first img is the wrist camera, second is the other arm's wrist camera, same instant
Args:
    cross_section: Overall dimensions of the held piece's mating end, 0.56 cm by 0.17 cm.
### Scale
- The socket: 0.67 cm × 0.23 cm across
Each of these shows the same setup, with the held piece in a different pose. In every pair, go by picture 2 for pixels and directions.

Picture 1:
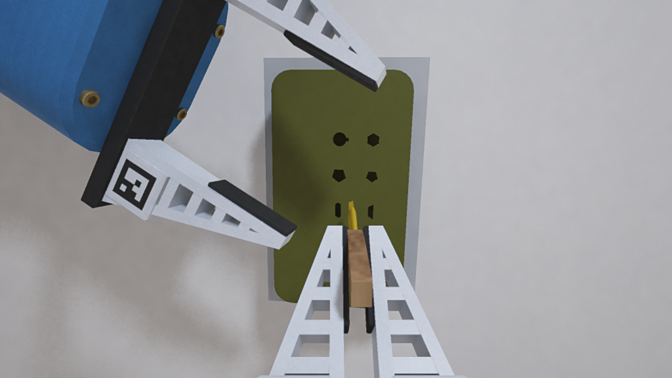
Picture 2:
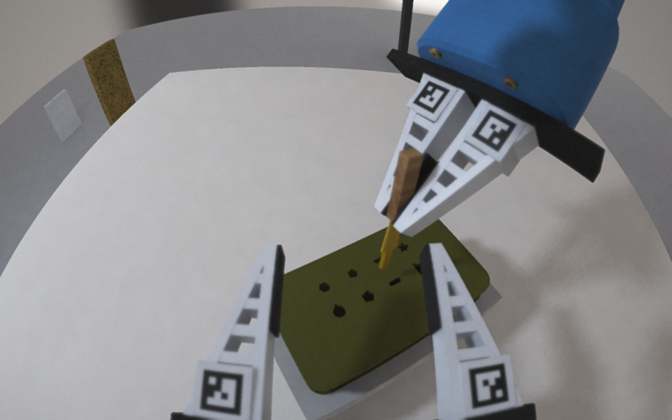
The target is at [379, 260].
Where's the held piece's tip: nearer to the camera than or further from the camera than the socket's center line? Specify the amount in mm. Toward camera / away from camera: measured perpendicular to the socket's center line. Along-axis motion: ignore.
9 mm nearer

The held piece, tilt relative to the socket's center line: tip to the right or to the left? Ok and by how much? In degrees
0°

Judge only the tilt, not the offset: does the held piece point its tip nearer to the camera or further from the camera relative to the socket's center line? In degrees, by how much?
9° nearer

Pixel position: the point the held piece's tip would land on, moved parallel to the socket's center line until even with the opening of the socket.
[381, 275]

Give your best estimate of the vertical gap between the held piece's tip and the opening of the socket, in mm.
9

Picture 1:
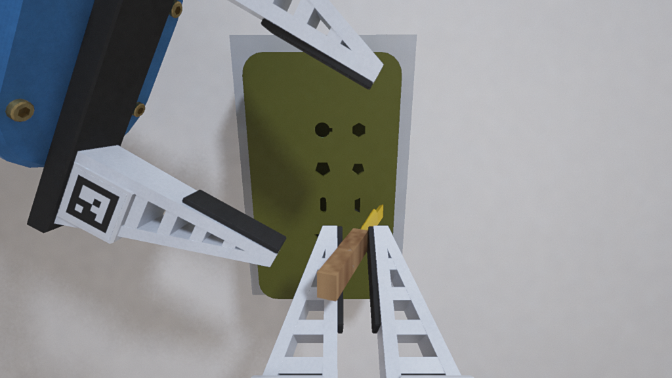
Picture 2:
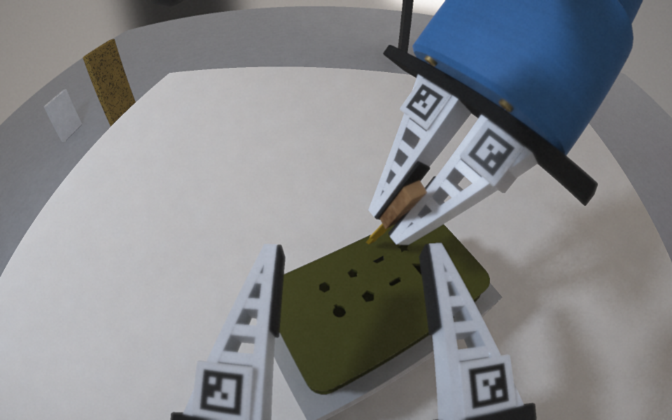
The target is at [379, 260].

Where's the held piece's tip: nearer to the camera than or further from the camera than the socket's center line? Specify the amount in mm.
7 mm further

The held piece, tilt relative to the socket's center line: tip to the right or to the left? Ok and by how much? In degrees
12° left

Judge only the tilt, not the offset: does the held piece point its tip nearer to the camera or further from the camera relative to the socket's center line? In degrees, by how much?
16° further

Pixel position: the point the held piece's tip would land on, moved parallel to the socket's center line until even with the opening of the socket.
[370, 246]

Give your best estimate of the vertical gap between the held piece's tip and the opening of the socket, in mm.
4

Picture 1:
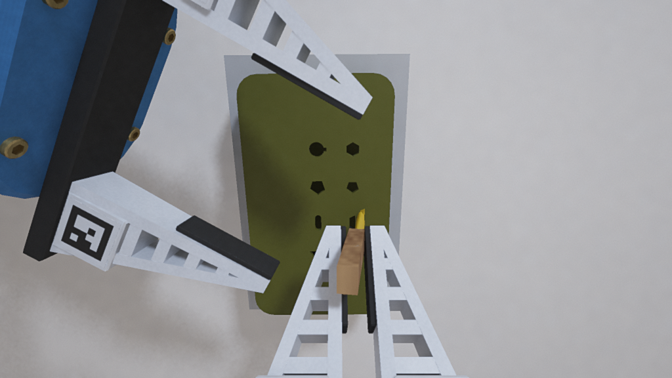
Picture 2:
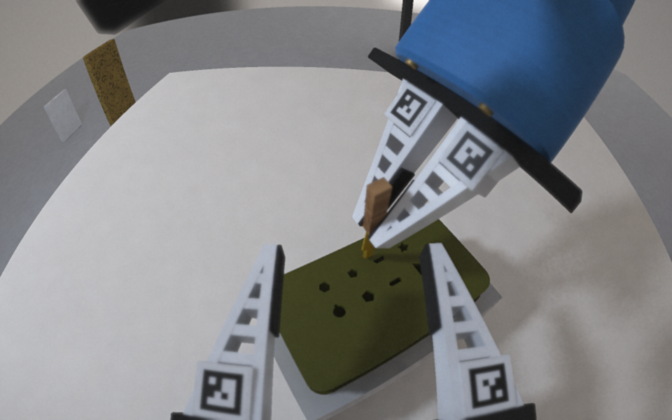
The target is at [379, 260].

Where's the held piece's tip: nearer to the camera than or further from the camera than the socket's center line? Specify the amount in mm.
0 mm

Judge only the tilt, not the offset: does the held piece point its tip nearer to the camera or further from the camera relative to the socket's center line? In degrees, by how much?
10° further

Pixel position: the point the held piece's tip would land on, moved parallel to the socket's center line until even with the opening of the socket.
[368, 257]

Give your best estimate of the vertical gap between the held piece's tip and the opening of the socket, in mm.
2

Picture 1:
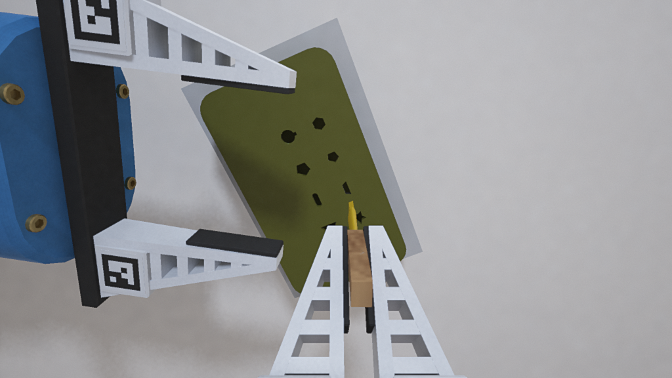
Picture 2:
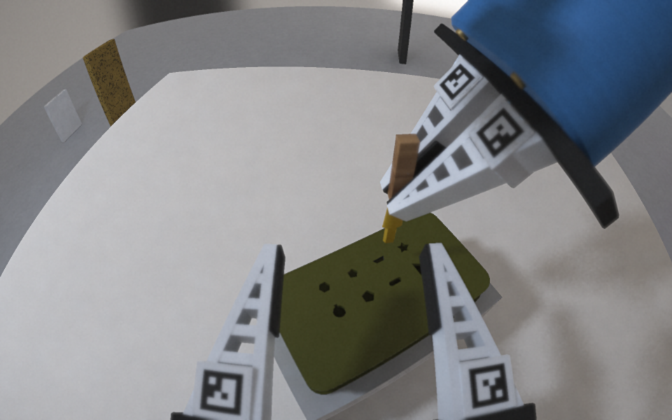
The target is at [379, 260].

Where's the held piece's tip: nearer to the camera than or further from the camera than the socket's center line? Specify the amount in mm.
2 mm further

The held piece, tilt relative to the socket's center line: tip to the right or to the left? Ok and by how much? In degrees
1° right

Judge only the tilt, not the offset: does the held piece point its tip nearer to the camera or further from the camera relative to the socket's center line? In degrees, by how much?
2° further

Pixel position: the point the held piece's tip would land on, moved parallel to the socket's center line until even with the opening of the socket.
[385, 257]

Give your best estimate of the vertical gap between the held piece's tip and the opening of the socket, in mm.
14
